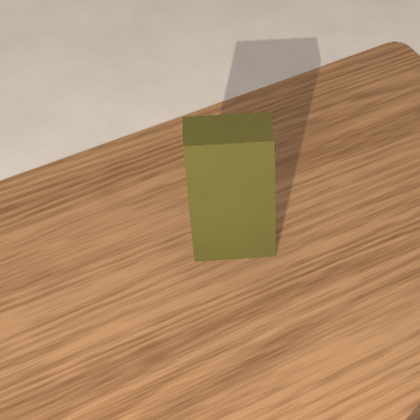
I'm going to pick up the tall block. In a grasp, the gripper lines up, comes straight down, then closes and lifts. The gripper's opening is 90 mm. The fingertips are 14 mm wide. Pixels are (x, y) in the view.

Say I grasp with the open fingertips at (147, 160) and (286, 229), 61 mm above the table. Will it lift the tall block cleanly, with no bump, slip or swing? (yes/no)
no
